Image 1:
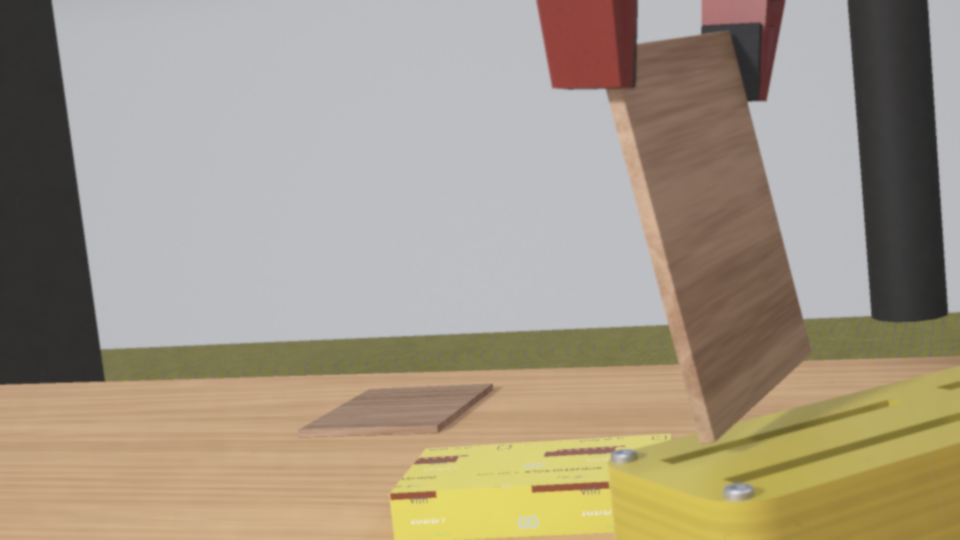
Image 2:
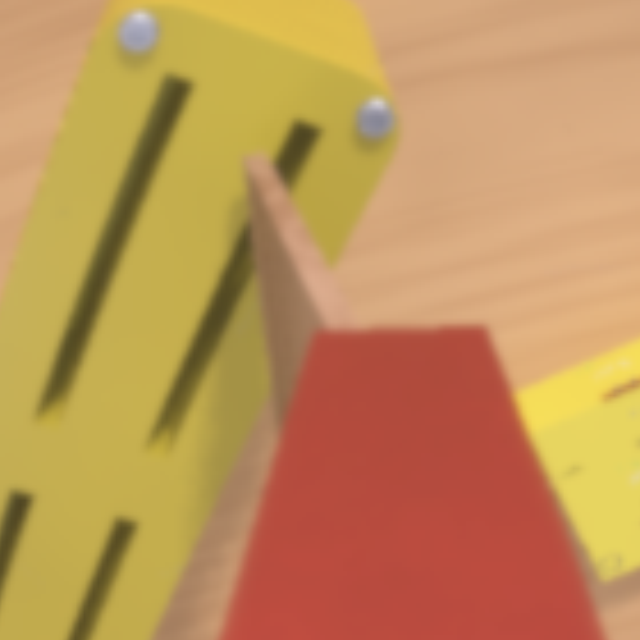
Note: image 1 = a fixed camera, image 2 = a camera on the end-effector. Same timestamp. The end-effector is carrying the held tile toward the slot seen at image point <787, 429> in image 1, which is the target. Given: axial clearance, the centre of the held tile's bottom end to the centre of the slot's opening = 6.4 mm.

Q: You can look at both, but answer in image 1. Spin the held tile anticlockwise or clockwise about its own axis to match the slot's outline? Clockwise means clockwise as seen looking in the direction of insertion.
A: Clockwise

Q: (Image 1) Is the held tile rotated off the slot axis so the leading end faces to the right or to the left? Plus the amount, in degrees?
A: 9° right

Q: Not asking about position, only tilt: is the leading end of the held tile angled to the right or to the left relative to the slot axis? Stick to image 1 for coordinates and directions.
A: Right

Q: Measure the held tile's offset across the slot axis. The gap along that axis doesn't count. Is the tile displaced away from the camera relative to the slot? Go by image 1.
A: Yes

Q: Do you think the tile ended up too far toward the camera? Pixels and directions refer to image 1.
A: No
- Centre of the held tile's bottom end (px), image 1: (761, 394)
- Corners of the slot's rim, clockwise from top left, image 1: (659, 460), (888, 399), (903, 402), (672, 464)
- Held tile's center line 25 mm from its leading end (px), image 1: (734, 289)
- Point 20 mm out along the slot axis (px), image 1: (780, 340)
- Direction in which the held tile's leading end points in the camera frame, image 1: [0.27, 0.96, 0.08]
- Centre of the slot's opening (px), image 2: (223, 301)
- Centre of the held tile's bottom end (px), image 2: (275, 347)
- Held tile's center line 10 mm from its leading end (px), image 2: (287, 376)
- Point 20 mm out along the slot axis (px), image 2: (223, 369)
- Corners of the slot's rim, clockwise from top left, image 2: (295, 118), (323, 128), (167, 459), (142, 452)
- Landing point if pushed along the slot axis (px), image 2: (274, 326)
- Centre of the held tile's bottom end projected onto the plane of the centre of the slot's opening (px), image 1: (763, 421)
